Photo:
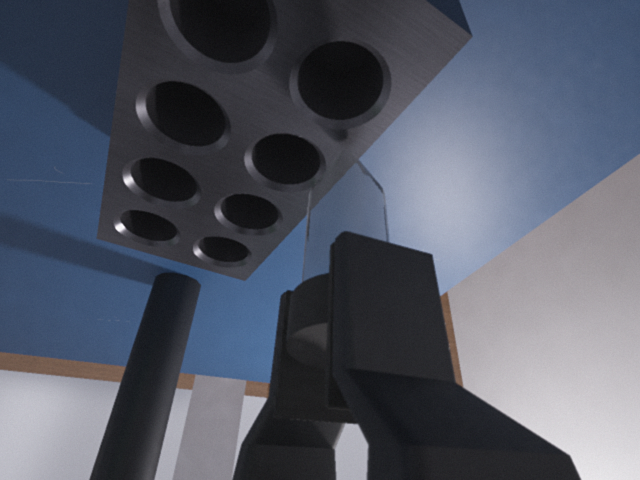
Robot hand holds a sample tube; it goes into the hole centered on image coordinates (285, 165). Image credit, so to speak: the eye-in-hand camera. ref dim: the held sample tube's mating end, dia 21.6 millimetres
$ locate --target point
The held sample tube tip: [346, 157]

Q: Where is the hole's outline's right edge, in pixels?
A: [320, 167]
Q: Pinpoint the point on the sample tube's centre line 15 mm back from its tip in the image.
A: [346, 190]
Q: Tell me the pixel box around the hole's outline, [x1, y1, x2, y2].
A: [250, 137, 320, 188]
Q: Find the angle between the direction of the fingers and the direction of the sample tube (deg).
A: 9
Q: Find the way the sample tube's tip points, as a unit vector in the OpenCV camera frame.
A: [0.04, -0.78, 0.62]
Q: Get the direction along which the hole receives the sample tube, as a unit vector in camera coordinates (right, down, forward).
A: [0.04, -0.83, 0.56]
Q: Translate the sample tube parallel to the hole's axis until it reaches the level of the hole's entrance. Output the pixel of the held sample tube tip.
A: [346, 148]
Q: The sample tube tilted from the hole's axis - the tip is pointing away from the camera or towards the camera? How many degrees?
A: 5 degrees away
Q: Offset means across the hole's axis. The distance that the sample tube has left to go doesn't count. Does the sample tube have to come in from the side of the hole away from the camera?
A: No
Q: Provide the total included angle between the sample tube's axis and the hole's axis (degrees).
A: 5
